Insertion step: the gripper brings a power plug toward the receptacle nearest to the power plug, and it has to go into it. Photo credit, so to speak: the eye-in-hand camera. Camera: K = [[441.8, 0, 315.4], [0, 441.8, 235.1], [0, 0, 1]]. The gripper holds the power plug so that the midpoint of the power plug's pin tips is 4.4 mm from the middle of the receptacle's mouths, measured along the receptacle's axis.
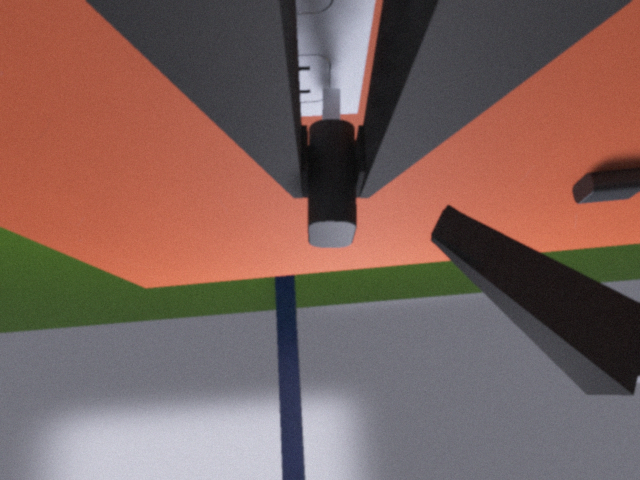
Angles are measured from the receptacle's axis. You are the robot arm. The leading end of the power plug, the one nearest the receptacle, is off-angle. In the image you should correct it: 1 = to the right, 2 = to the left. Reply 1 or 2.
2
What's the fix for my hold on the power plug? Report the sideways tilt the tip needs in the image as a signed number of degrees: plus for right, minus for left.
-4°
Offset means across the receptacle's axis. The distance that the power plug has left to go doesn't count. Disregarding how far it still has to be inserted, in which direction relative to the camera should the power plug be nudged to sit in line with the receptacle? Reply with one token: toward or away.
toward
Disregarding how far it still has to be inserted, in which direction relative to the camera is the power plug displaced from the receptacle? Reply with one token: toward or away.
away
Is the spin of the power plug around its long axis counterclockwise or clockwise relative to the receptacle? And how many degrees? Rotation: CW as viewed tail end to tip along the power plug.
0°
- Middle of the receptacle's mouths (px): (300, 80)
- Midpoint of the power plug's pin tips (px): (330, 99)
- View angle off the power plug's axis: 55°
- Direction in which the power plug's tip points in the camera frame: [0.01, -0.95, 0.30]
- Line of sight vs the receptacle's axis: 52°
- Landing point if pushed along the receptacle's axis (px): (329, 89)
